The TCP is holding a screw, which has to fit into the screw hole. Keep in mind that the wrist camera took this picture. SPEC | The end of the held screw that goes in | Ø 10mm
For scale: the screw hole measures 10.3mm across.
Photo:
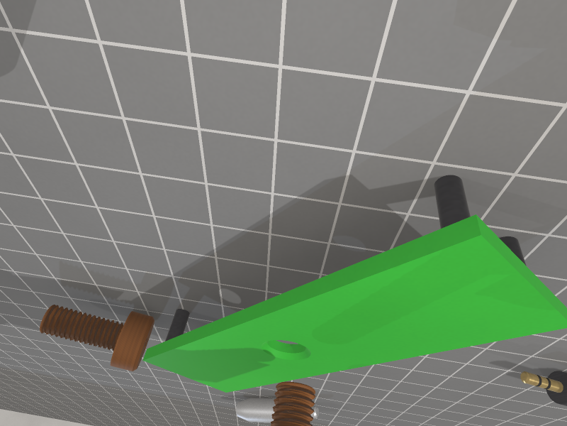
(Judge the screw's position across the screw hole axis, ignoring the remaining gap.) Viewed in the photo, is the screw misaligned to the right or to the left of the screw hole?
Right
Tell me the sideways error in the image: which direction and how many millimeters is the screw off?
Right, 3.7 mm
